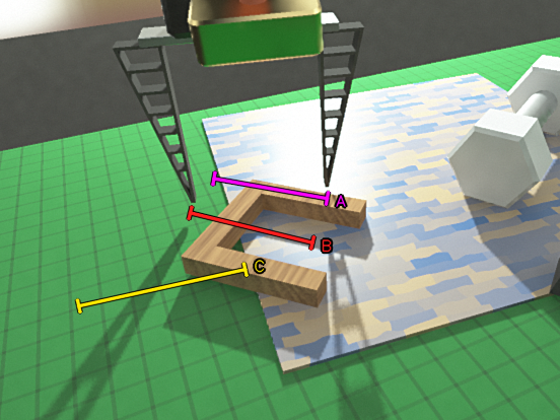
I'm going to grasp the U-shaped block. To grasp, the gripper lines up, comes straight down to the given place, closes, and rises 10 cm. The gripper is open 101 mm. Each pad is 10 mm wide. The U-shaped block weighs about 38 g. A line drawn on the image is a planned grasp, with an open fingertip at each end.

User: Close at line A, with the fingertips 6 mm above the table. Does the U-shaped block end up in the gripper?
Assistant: No
